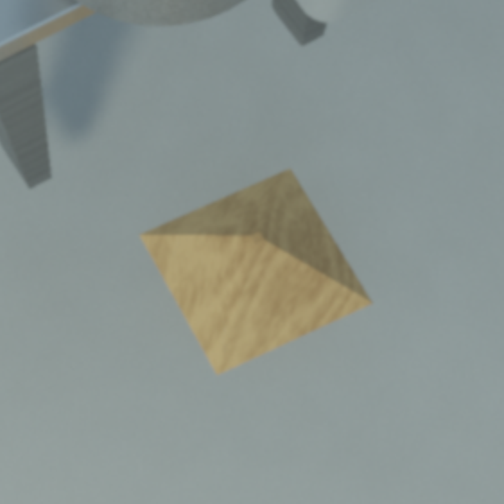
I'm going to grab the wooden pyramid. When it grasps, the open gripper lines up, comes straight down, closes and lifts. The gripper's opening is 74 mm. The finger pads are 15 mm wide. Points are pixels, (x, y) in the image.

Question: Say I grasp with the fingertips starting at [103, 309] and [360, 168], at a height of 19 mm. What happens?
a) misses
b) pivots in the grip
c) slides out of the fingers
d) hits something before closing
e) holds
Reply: a
